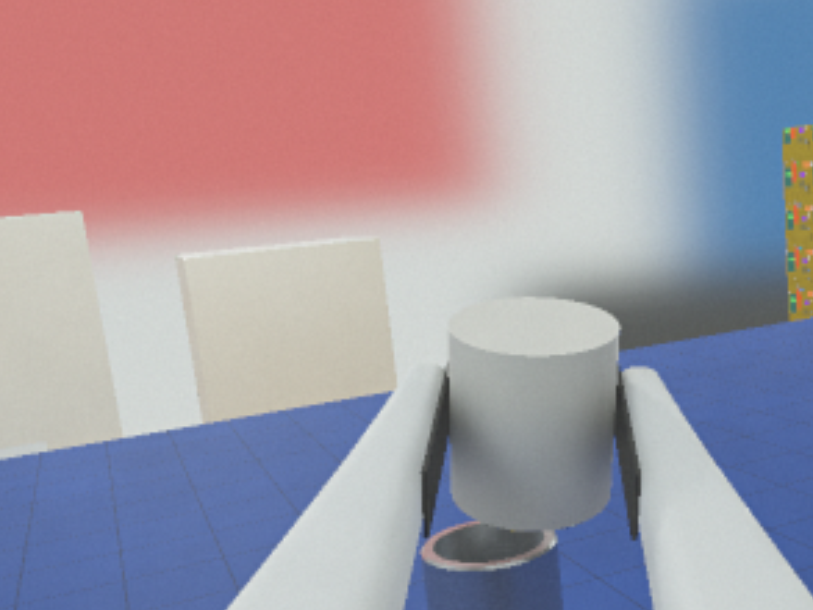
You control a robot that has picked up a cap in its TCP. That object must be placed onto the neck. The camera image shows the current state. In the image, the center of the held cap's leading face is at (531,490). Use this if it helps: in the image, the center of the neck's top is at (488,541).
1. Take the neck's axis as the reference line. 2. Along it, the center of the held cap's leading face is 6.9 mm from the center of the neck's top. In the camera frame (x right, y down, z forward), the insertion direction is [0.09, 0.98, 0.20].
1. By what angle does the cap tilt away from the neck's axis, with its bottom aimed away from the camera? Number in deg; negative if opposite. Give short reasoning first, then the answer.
If it were straight, the cap would be seen about 72° from end-on
It's seen about 60° from end-on
Its top leans 72 - 60 = 12° nearer to the camera, so its bottom points further from the camera
Answer: 12
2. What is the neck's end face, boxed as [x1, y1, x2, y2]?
[423, 518, 553, 566]
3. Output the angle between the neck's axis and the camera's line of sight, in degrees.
69°
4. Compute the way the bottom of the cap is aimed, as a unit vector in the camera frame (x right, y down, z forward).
[-0.02, 0.92, 0.40]
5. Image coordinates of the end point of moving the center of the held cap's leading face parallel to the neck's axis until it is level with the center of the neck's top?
(534,526)
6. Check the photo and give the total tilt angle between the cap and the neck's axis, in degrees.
13°
